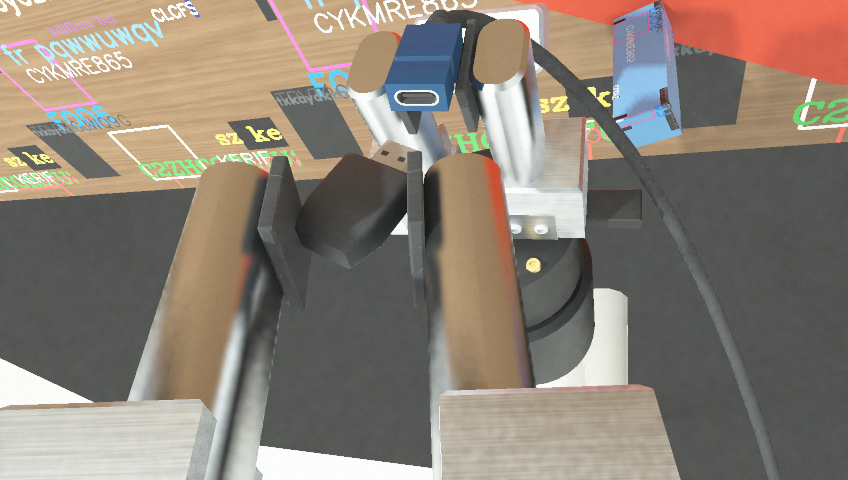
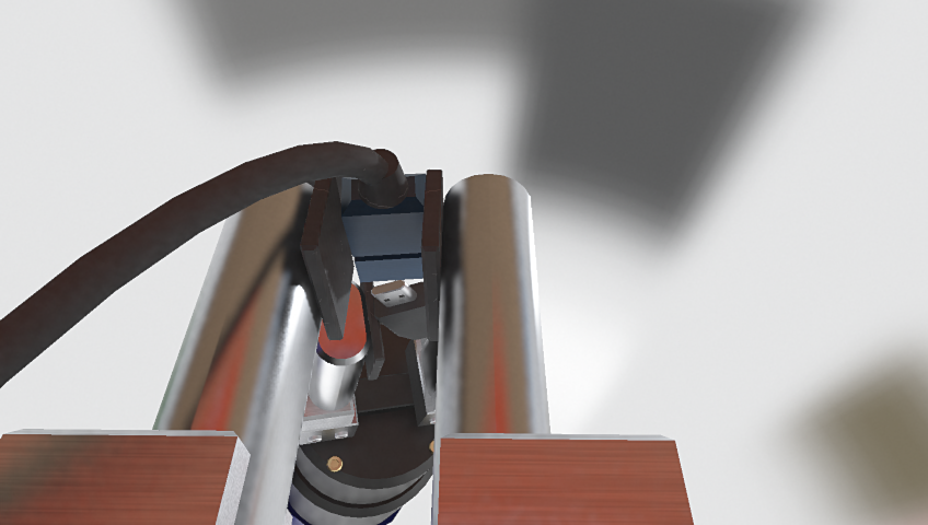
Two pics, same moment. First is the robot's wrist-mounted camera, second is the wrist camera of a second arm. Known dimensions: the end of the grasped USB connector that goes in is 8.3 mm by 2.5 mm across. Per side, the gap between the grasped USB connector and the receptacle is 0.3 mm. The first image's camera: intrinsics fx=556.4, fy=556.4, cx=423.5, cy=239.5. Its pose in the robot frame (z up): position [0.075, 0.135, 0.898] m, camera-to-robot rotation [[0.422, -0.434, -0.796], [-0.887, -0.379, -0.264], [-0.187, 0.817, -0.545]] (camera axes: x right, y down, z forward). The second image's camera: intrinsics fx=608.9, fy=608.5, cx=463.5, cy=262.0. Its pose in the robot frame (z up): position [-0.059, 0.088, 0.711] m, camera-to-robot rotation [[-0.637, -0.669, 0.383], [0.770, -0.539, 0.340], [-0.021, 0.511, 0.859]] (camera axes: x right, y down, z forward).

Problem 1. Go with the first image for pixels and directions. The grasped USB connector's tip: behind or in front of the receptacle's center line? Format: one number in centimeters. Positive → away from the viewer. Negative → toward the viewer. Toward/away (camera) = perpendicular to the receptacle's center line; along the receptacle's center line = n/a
-0.7

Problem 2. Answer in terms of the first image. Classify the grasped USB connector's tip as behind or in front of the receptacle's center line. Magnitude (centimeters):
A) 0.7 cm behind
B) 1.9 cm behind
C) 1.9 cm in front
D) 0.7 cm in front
D

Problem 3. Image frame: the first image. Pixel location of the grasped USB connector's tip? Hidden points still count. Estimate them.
(404, 149)

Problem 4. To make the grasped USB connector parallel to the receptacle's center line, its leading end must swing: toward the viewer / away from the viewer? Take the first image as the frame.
away

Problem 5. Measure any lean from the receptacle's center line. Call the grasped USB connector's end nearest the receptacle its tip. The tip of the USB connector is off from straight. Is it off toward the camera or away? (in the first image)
toward

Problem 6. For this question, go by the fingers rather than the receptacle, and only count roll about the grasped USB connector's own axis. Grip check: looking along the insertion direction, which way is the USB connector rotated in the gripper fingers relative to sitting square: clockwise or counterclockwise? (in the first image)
Counterclockwise

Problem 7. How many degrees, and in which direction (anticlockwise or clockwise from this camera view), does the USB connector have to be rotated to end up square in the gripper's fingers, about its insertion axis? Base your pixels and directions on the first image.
8°, clockwise

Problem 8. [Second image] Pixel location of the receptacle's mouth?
(395, 262)

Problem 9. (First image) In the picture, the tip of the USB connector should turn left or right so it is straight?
left

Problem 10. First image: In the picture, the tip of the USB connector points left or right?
right

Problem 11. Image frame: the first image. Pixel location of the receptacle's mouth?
(416, 97)

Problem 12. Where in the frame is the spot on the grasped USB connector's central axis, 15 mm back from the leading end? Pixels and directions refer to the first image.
(356, 206)

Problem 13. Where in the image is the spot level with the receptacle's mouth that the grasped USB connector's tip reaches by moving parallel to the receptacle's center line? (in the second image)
(377, 237)

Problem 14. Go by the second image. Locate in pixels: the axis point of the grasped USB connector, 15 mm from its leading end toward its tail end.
(415, 312)

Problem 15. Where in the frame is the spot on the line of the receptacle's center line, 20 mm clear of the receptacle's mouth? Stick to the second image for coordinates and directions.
(402, 306)

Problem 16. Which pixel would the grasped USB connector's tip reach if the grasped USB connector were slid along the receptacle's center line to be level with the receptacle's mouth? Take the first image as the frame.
(427, 75)

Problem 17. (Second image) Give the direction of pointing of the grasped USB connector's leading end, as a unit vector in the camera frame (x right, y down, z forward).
[-0.35, -0.44, -0.83]

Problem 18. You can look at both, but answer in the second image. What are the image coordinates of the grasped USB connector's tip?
(387, 287)
